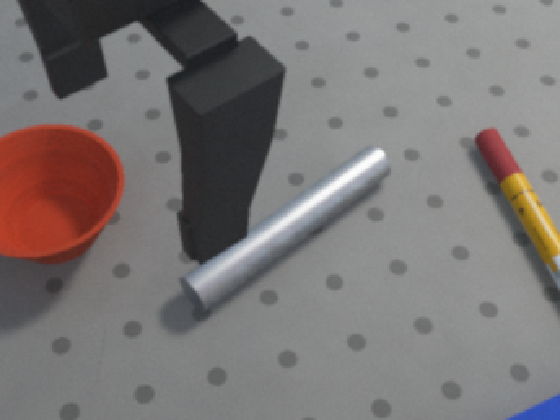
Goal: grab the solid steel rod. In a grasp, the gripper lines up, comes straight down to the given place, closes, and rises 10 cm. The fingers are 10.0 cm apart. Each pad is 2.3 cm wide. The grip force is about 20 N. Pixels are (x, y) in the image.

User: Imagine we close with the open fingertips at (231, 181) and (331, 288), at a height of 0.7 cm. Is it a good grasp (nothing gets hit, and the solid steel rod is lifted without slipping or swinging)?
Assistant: Yes.
